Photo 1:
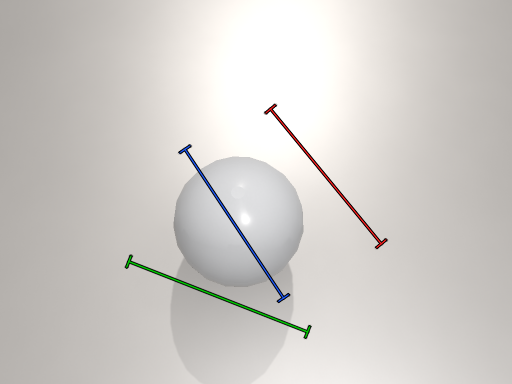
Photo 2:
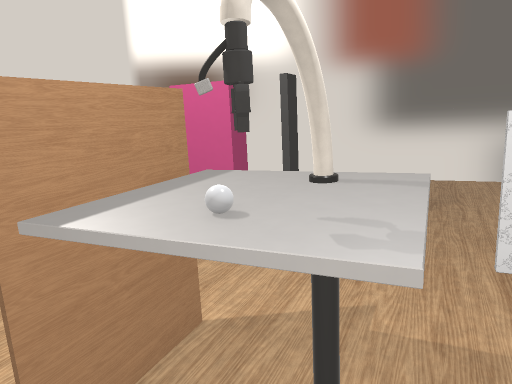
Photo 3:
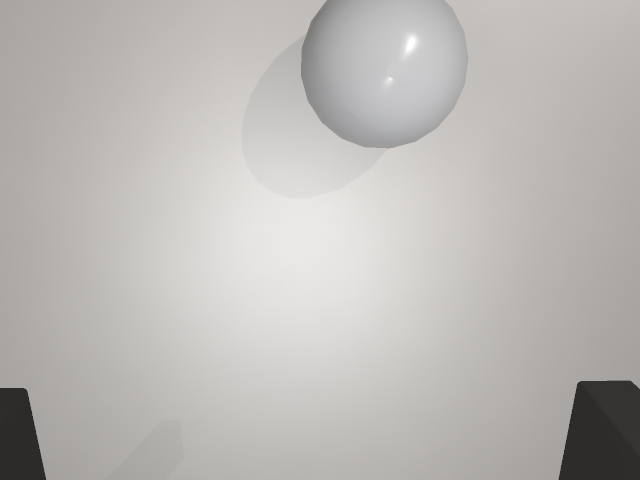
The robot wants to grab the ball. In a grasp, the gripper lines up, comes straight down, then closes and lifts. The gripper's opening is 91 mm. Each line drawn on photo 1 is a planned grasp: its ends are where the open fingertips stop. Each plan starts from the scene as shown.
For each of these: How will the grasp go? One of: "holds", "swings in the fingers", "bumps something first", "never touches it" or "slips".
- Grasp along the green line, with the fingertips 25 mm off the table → slips
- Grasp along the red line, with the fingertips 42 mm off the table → never touches it
